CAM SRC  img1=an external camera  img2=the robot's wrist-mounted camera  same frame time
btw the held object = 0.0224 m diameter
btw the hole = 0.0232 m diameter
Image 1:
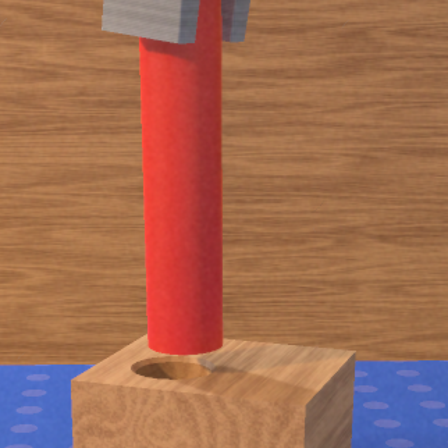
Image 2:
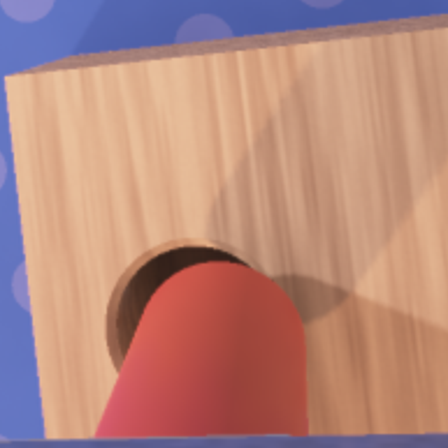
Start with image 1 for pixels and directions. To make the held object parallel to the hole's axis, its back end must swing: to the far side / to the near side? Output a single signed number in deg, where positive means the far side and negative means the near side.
+2
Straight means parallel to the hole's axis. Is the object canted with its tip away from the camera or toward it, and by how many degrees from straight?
Tip away from the camera, 2°
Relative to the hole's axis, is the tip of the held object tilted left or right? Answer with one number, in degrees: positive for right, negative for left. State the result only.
+1
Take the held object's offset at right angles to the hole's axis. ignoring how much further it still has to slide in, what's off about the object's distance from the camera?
it's too close
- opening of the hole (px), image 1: (173, 367)
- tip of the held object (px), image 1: (185, 344)
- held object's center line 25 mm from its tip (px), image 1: (184, 261)
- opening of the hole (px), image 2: (196, 330)
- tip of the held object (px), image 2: (221, 344)
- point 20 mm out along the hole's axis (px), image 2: (184, 372)
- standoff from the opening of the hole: 7.6 mm
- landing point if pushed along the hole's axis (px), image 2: (224, 329)
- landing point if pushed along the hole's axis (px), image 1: (185, 368)
